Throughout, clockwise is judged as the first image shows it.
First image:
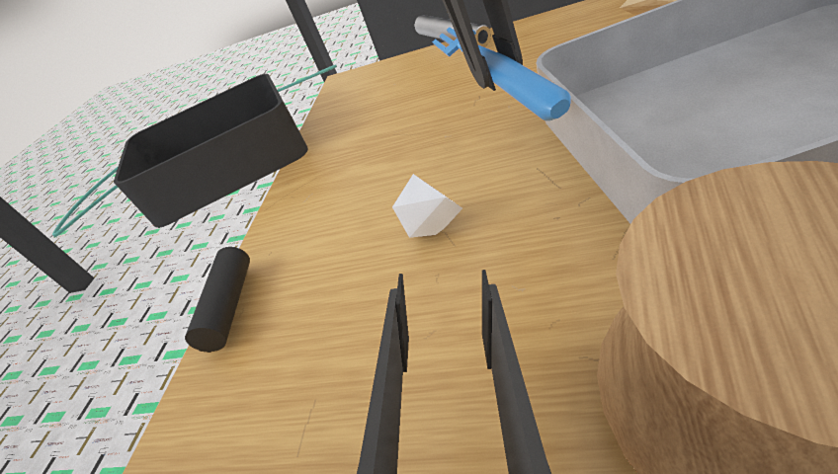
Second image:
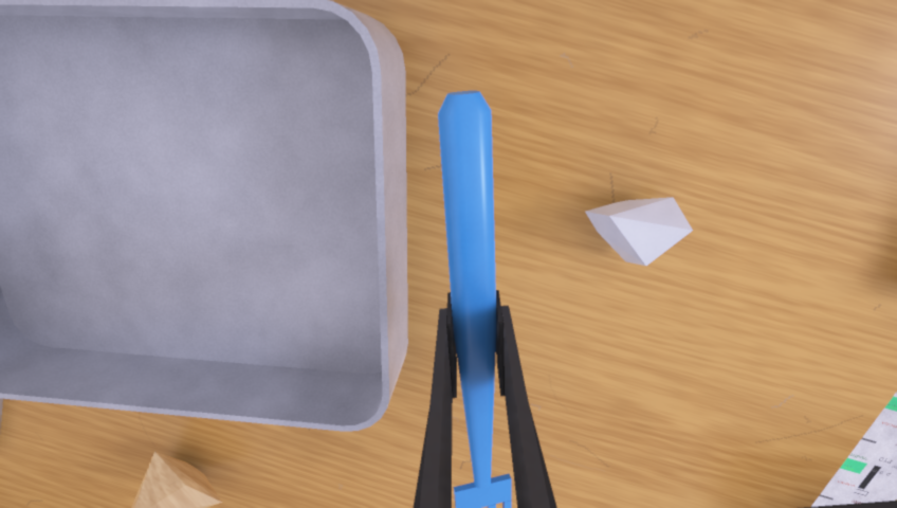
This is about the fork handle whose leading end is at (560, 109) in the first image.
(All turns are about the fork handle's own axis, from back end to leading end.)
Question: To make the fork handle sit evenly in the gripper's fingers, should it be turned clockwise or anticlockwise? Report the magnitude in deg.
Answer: Clockwise, 14.2 degrees
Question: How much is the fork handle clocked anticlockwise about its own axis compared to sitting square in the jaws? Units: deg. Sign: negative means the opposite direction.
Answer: +14.2
